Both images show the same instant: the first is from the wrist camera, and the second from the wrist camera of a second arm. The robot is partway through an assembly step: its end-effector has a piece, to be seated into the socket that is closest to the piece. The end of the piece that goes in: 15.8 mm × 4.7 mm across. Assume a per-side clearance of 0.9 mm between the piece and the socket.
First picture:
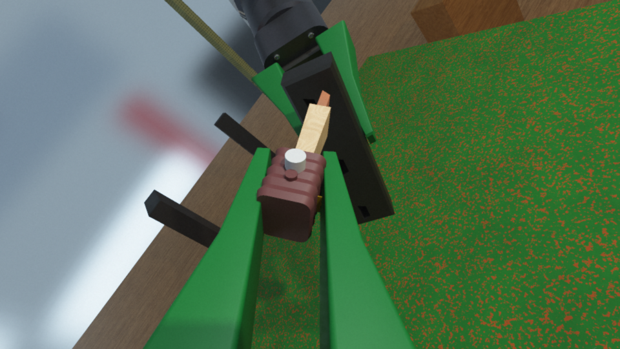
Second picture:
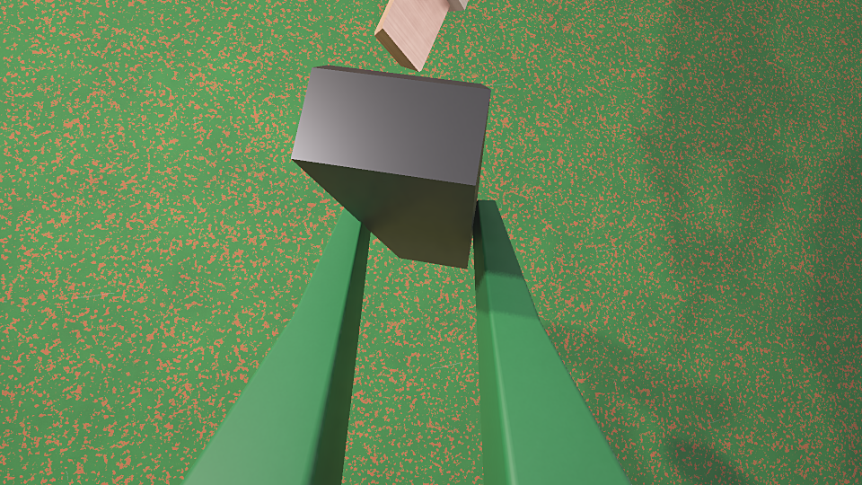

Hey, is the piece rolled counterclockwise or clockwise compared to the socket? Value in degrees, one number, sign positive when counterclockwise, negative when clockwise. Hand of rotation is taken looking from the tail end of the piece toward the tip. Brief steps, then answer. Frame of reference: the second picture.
Across its tip, its midline runs from (376, 29) to (411, 71)
Matched to the socket, that would run from (389, 31) to (399, 68)
So it's rolled about 29° clockwise
So: -29

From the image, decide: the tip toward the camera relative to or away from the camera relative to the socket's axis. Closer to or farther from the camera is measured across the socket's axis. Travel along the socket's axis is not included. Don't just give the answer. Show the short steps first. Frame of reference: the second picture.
The second picture: tip at (394, 51), socket at (435, 124)
The first picture: tip at (325, 102), socket at (313, 109)
Let g be the gap along the axis, d the offset away from the second picture's camera, and s the offset to the right in the second picture
s ≈ -12.7 mm
In the second picture it looks 14.4 mm out along the axis: 0.92 g - 0.4 d - 0.03 s = 14.4
In the first picture it looks -4.3 mm out along the axis: 0.46 g + 0.7 d + 0.54 s = -4.3
Solving: g = 13.1 mm, d = -4.9 mm
So: Toward

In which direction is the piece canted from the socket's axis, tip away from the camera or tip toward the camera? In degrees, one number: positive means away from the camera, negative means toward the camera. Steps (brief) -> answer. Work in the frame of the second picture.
Tip at (394, 51)
10 mm back along its center line: (411, 15)
If it were straight, that would be at (402, 13)
The difference has a component of 1.1 px toward the camera
At about 2.75 px/mm, that's 1.1 / 2.75 = 0.4 mm
Its tail end leans asin(0.4 / 10) = 2° that way, so its tip points away from the camera
So: 2

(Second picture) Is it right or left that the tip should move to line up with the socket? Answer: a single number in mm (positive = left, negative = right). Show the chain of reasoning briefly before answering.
Tip at (394, 51), socket at (435, 124)
Gap along the axis ≈ 13.2 mm
Pushed straight in, it lands at (384, 103)
Its miss has a component of 54.1 px left
Scale that way ≈ 4.27 px/mm
Offset = 54.1 / 4.27 = 12.7 mm
So: -12.7

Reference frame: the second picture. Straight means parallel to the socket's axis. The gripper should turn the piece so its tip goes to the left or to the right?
So the tip goes to the right.

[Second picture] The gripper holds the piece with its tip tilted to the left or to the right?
The tip is tilted to the left.

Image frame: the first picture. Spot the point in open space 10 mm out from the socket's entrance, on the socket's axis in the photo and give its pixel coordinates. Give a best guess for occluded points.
(313, 116)

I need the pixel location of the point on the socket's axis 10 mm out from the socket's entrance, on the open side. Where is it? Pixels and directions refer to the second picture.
(442, 86)

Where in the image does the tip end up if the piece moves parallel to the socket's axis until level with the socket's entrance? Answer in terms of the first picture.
(325, 92)
